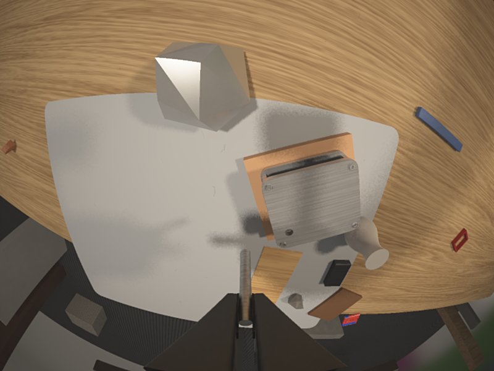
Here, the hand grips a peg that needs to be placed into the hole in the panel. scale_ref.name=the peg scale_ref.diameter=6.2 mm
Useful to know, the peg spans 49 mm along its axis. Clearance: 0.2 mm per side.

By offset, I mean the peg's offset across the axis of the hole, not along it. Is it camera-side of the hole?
Yes.
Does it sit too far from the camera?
No.
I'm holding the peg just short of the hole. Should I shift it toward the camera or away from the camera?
I should shift it away from the camera.
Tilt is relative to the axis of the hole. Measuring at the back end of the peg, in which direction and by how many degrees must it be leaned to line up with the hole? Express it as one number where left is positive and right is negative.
+2°
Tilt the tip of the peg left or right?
Right
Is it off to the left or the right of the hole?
left
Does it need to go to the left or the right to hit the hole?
right
